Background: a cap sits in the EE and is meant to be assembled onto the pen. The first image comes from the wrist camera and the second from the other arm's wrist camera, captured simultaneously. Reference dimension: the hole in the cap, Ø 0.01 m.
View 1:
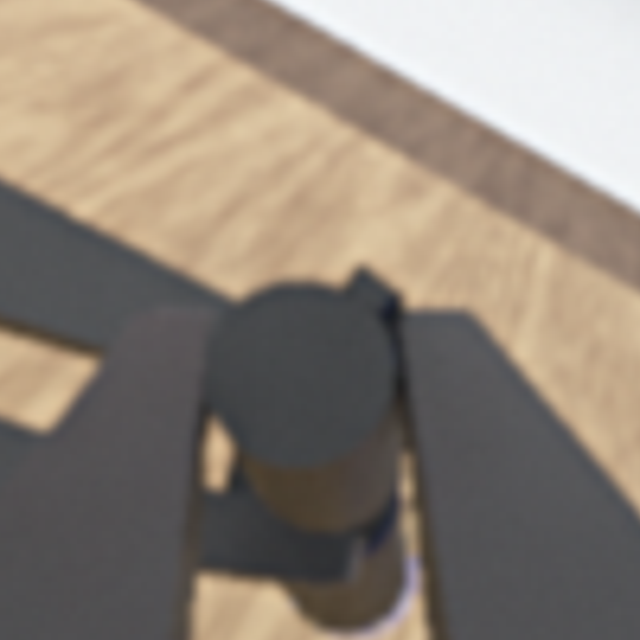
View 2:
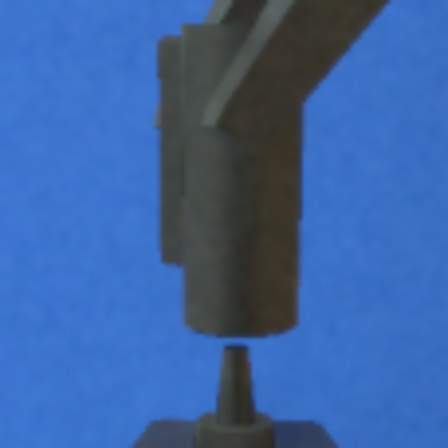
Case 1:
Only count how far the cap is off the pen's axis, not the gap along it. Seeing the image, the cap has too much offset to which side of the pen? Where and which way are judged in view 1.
The right

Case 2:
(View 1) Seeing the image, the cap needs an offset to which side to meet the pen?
The left

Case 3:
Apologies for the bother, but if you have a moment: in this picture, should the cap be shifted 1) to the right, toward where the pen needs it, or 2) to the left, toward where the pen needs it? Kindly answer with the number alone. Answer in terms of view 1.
2

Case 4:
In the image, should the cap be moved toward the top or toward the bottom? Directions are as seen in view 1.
Top
